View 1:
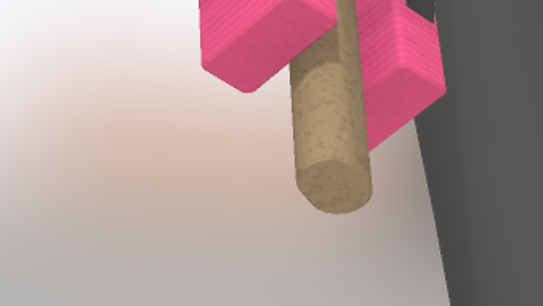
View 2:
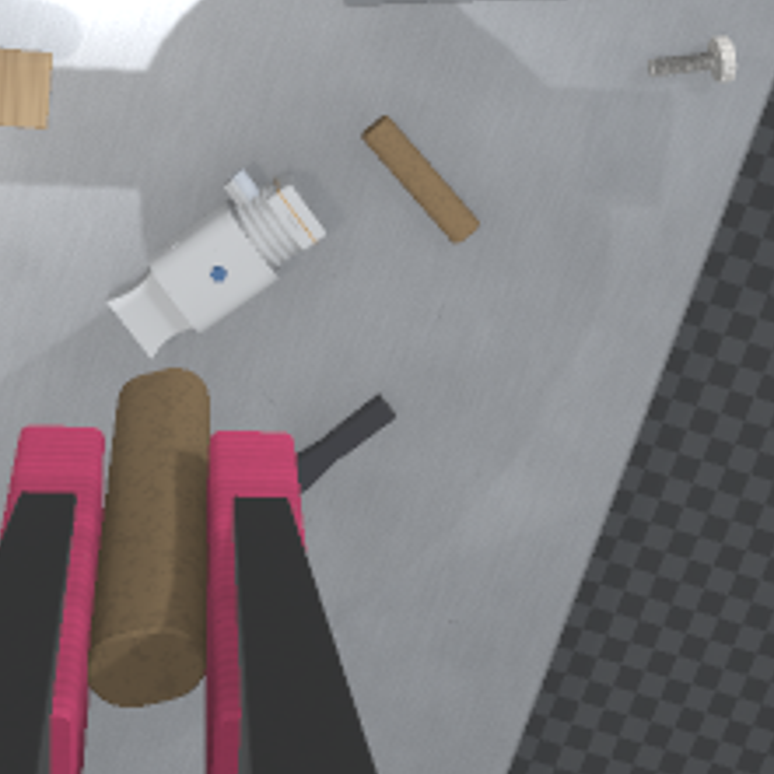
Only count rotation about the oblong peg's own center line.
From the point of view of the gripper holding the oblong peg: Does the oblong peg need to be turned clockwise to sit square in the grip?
Yes
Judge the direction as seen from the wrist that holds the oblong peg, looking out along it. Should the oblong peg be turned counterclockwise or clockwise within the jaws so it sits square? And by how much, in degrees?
Clockwise, 18°
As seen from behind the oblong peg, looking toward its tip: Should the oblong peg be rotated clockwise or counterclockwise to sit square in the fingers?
Clockwise
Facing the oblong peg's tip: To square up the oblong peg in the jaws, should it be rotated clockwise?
No
